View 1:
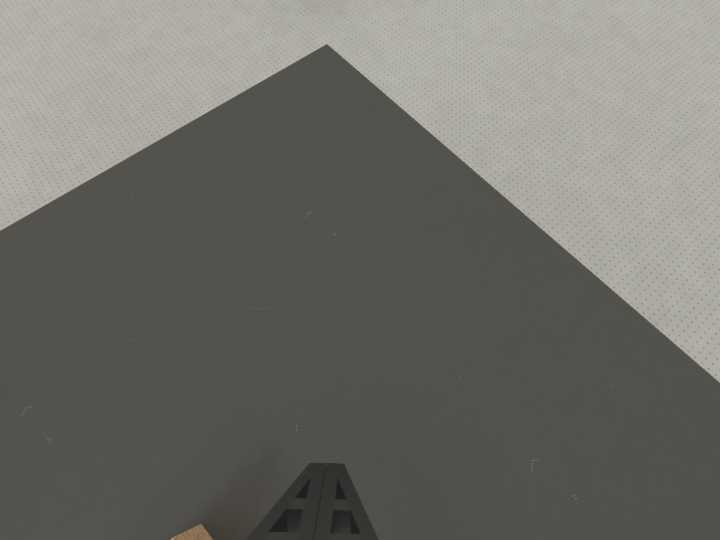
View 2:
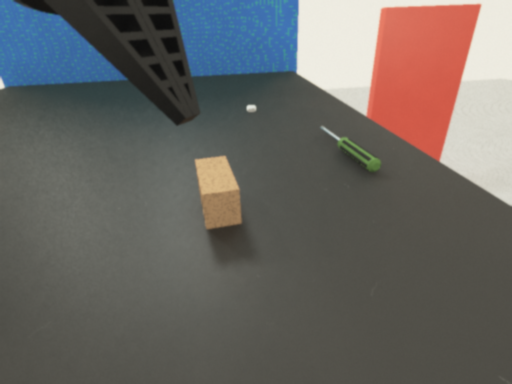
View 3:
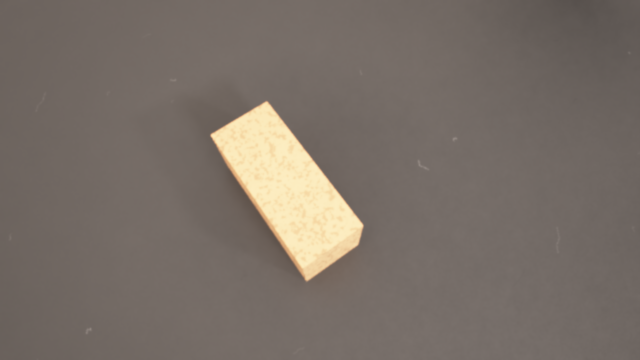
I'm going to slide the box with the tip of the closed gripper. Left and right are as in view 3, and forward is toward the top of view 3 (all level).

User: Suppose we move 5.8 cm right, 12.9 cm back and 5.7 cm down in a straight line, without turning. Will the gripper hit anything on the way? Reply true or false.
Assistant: false
